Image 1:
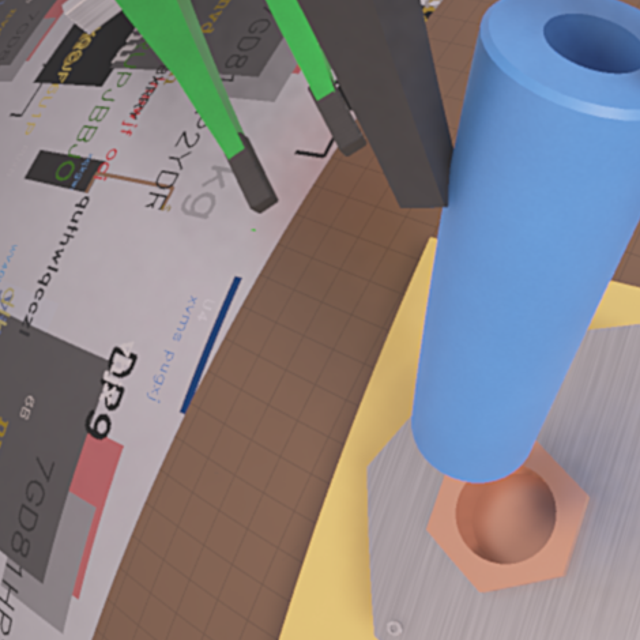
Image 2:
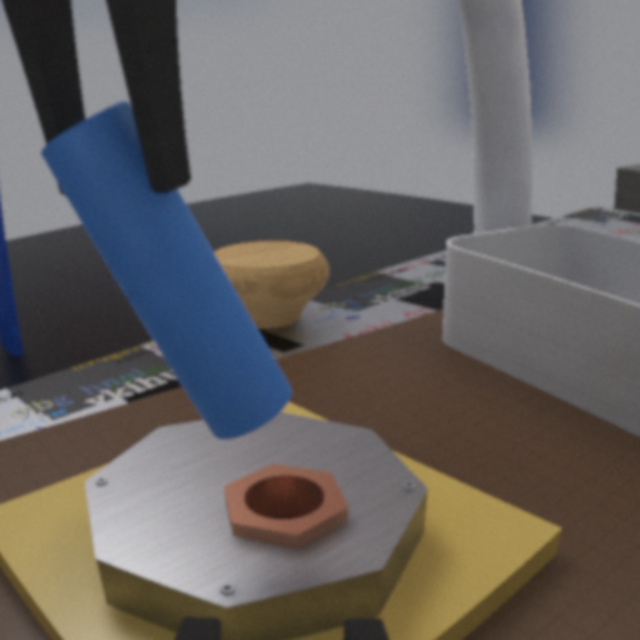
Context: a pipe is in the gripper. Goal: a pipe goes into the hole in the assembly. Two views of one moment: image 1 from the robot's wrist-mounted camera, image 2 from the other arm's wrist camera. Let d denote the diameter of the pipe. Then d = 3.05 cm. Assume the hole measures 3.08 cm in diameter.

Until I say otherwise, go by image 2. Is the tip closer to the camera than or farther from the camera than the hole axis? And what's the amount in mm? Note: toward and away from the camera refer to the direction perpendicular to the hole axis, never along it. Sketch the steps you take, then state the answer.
Image 2: tip at [251, 410], hole at [284, 496]
Image 1: tip at [473, 424], hole at [505, 513]
Let g be the gap along the axis, d the offset away from image 2's camera, and s the offset to the right in image 2
s ≈ -10.2 mm
In image 2 it looks 29.0 mm out along the axis: 0.83 g + 0.55 d + 0.01 s = 29.0
In image 1 it looks 17.0 mm out along the axis: 0.24 g - 0.86 d + 0.45 s = 17.0
Solving: g = 43.6 mm, d = -12.9 mm
=> Closer, 12.9 mm
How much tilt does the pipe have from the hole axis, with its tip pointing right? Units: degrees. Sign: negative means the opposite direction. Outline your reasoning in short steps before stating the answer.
Tip at [251, 410]
50 mm back along its center line: [175, 283]
If it were straight, that would be at [244, 264]
The difference has a component of 69.8 px left
At about 3.21 px/mm, that's 69.8 / 3.21 = 21.7 mm
Its rear end leans asin(21.7 / 50) = 26° that way, so its tip points right
=> 26
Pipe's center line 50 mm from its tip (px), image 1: [509, 301]
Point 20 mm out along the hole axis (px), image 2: [282, 451]
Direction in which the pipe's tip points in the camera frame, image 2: [0.47, 0.82, 0.33]
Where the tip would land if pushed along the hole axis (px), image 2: [257, 517]
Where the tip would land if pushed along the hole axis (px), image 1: [510, 459]
